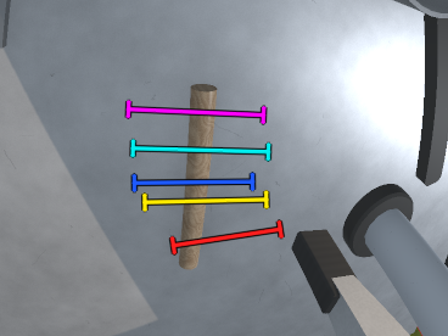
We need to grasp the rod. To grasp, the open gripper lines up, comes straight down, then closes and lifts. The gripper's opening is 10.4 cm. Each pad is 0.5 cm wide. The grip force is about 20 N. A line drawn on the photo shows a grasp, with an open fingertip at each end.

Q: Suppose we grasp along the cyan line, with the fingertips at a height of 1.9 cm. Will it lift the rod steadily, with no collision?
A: No
